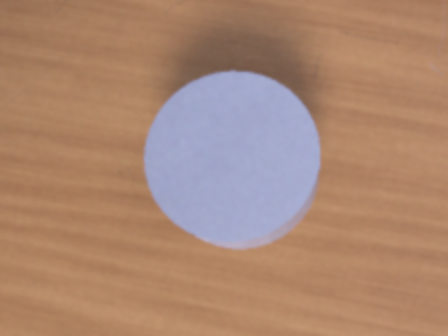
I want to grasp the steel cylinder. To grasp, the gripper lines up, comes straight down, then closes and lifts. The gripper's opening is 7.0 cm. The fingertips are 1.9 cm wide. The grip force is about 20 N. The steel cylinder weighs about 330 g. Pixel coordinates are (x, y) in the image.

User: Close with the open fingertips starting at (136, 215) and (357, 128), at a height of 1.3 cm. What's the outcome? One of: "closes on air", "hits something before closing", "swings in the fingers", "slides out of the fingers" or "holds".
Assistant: holds
